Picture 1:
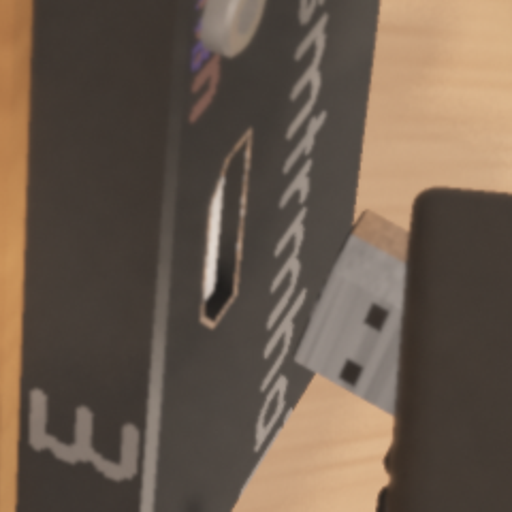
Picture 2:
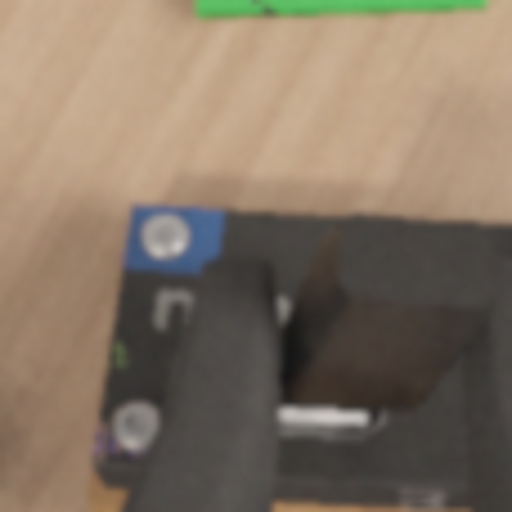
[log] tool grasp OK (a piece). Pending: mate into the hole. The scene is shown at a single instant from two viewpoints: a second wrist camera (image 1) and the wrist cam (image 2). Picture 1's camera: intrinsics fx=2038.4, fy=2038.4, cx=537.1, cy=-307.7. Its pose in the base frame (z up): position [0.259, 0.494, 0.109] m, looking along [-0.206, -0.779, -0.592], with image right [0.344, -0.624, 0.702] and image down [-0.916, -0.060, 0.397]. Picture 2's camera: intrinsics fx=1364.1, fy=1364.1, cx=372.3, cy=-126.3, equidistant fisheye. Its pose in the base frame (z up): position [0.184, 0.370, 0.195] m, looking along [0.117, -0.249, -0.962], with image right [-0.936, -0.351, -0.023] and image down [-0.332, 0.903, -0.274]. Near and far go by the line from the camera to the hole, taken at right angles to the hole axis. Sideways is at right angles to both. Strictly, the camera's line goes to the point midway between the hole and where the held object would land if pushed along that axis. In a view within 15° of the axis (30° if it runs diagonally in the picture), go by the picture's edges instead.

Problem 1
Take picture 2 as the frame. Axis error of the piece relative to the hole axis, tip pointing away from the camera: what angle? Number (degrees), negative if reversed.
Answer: 2
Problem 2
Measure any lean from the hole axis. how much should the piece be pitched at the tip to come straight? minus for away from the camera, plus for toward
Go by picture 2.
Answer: +2°
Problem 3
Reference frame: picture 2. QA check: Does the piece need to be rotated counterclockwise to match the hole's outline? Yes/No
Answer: No
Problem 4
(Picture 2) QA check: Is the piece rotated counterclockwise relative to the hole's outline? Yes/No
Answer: Yes
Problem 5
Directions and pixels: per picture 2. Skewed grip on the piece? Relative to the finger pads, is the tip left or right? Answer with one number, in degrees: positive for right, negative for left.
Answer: -13
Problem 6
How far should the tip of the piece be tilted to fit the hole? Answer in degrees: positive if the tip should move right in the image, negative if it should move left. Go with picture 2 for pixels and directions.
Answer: +13°
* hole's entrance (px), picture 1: [224, 237]
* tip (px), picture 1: [323, 293]
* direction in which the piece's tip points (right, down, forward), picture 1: [-0.88, -0.45, 0.12]
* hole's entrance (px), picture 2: [320, 414]
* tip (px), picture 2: [333, 393]
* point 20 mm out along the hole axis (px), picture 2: [314, 354]
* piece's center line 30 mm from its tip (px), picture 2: [394, 296]
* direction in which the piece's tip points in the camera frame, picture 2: [-0.23, 0.65, 0.73]
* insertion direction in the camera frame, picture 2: [0.00, 0.67, 0.74]
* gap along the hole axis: 7.8 mm
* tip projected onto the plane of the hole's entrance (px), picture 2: [335, 415]
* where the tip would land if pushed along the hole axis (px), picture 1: [222, 257]
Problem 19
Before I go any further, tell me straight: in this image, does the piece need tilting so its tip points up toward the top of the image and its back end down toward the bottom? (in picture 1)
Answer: No
